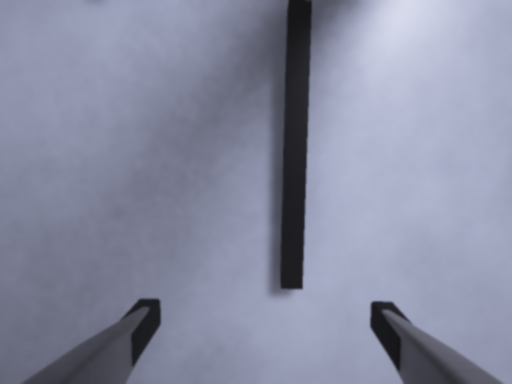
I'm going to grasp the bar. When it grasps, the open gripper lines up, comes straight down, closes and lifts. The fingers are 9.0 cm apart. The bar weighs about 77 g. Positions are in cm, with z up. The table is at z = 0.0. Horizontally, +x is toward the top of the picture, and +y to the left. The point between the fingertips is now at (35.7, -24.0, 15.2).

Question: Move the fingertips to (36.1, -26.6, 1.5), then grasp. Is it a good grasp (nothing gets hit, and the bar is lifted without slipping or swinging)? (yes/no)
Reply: yes

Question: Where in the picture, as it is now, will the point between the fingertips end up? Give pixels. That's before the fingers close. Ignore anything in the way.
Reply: (296, 236)
